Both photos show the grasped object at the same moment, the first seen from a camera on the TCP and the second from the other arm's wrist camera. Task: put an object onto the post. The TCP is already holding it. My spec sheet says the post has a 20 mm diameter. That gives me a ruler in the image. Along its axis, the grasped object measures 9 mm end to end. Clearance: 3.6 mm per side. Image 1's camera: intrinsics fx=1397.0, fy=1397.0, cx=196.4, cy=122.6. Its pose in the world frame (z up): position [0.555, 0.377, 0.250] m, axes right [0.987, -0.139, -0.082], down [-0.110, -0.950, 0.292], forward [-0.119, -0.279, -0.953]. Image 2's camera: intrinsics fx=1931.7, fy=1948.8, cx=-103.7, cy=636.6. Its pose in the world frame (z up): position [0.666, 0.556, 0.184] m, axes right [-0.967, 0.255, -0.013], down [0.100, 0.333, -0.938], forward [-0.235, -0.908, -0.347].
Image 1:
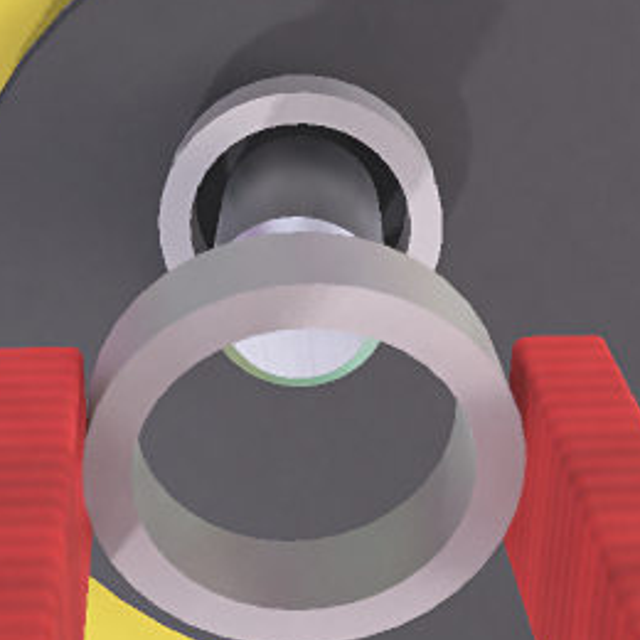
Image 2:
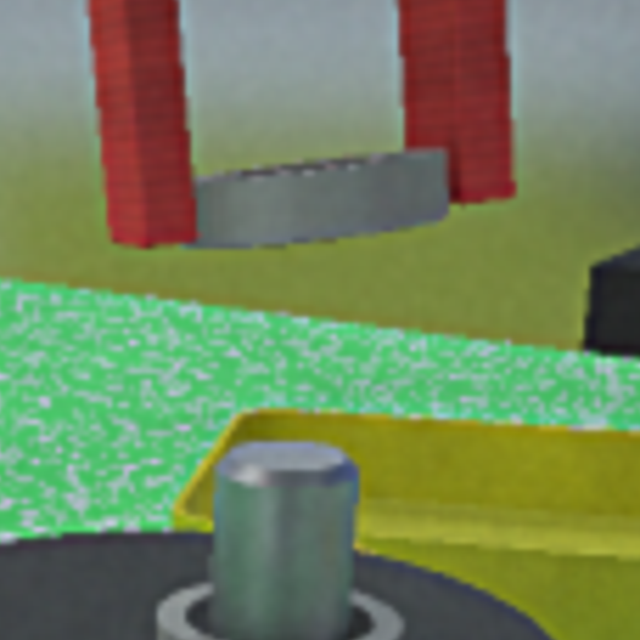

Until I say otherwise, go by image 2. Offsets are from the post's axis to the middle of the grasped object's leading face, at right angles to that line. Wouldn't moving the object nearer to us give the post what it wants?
No
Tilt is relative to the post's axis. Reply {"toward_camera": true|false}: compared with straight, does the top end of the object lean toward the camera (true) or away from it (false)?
{"toward_camera": false}
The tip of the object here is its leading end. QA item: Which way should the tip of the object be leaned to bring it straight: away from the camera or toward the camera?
The tip should be leaned 5° away from the camera.
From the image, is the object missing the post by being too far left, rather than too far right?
No
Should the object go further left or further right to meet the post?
left
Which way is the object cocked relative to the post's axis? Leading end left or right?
Right
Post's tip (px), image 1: (296, 311)
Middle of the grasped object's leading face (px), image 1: (295, 412)
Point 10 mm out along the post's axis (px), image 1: (295, 352)
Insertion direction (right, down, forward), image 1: [0.08, -0.29, 0.95]
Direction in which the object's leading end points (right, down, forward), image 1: [-0.02, -0.40, 0.92]
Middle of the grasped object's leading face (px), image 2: (312, 232)
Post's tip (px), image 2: (288, 455)
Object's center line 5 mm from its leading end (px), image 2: (309, 193)
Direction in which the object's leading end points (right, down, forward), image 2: [0.12, 0.96, 0.25]
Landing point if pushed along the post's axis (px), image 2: (298, 464)
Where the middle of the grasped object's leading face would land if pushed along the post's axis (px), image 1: (299, 266)
